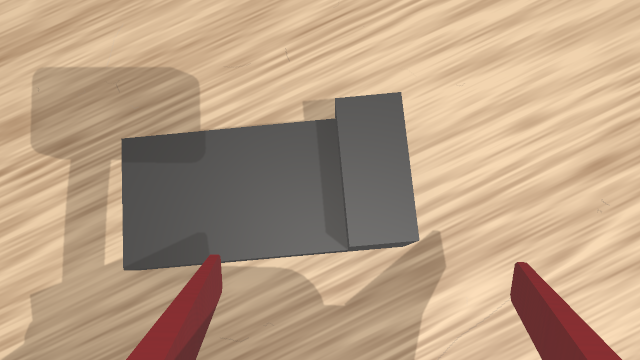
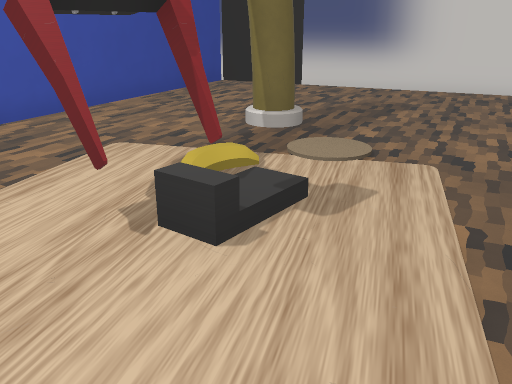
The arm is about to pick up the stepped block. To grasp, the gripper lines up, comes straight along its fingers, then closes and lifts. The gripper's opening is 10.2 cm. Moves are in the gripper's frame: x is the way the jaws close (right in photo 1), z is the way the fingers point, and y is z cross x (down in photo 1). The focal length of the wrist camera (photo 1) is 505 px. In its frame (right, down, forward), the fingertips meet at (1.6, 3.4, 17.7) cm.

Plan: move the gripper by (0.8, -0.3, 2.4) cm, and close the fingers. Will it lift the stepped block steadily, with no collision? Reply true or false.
true
